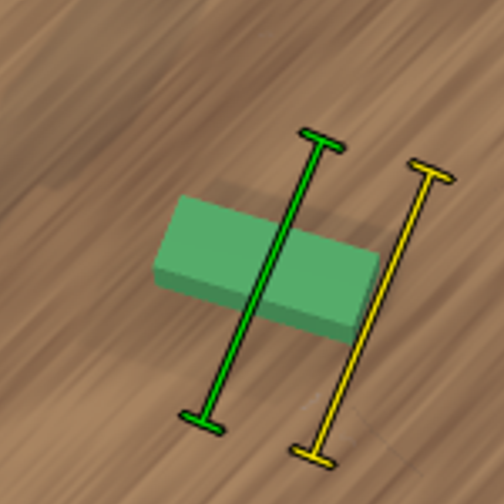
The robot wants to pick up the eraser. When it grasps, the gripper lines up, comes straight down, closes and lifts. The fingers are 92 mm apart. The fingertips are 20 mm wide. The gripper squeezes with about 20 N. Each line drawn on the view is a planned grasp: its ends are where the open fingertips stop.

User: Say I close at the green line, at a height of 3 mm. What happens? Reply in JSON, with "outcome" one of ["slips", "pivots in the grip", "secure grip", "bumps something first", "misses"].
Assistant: {"outcome": "secure grip"}
